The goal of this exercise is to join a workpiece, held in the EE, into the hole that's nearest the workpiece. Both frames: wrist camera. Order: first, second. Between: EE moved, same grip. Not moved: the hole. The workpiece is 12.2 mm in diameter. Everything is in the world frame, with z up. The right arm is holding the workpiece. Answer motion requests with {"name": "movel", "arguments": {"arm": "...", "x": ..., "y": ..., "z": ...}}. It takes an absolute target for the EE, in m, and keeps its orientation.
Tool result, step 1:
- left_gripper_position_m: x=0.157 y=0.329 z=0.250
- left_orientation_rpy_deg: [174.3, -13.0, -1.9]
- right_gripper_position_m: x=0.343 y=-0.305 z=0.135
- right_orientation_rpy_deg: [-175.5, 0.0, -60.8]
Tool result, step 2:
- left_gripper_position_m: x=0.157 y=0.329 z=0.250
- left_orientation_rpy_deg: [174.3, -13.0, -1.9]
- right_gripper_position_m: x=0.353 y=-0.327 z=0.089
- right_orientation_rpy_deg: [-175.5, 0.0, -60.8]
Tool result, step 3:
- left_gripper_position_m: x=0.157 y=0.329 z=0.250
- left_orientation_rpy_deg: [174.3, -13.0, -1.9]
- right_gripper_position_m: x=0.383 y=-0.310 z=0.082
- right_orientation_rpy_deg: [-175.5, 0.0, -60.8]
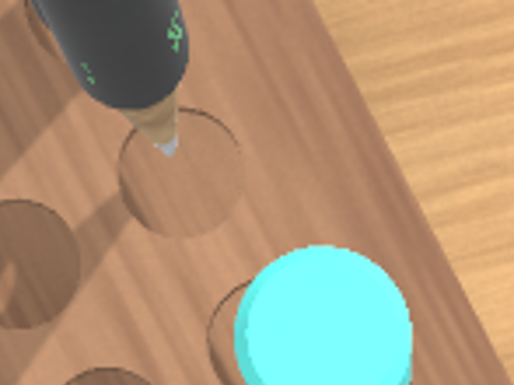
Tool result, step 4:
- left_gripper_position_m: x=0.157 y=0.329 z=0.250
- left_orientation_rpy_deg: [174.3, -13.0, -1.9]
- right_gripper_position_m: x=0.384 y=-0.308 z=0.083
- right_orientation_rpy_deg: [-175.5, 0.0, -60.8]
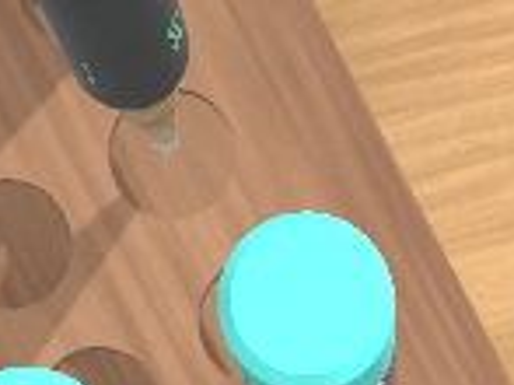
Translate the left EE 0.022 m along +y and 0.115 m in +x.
{"name": "movel", "arguments": {"arm": "left", "x": 0.272, "y": 0.351, "z": 0.250}}
